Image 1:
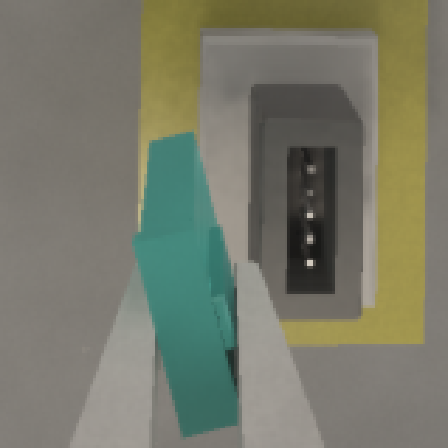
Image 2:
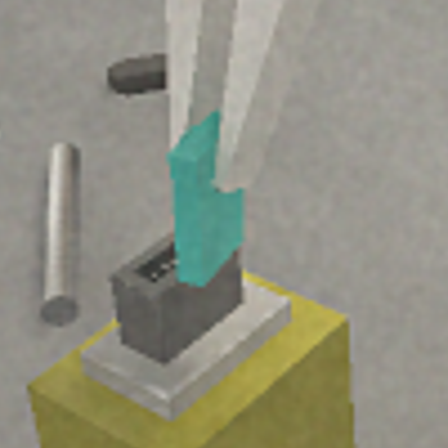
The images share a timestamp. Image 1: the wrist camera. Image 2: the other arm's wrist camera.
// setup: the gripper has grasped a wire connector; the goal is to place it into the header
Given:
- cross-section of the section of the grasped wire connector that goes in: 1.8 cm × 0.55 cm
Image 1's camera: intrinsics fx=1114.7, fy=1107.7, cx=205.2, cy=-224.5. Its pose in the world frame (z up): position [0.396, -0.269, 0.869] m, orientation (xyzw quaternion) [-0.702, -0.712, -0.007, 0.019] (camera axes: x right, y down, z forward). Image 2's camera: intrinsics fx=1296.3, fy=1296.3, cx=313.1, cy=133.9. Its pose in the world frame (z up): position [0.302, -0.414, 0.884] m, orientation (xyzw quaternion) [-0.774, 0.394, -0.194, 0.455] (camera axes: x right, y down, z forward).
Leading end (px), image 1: (189, 206)
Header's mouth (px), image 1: (311, 220)
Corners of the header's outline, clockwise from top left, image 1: (288, 146), (337, 146), (335, 294), (286, 294)
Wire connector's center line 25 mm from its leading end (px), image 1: (188, 315)
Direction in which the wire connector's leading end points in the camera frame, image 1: [-0.01, -0.04, 1.00]
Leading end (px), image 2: (212, 260)
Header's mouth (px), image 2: (174, 254)
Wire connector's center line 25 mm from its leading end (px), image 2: (207, 149)
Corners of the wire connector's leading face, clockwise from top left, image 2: (220, 233), (245, 239), (203, 288), (177, 281)
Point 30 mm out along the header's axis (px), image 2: (157, 130)
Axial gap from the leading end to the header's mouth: 0.0079 m
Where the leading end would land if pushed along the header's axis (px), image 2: (216, 292)
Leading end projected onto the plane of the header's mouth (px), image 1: (188, 183)
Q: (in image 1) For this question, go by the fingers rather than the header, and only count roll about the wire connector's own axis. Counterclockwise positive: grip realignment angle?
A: -14°
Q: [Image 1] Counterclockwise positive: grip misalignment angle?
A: +14°
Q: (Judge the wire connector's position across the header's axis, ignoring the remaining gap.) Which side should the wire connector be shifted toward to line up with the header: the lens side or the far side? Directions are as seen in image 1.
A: the far side
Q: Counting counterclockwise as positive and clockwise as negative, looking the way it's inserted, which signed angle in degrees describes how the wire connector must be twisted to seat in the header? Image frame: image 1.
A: -15°
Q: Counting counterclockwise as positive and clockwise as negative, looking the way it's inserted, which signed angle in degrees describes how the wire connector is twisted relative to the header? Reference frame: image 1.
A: 15°
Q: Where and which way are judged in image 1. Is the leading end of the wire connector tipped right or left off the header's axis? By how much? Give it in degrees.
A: Right, 2°
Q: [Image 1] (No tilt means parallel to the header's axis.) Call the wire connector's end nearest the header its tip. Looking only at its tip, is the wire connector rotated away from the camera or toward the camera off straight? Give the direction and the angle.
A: Toward the camera, 3°
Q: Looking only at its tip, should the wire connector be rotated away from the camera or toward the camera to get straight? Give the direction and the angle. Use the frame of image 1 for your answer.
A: Away from the camera, 3°
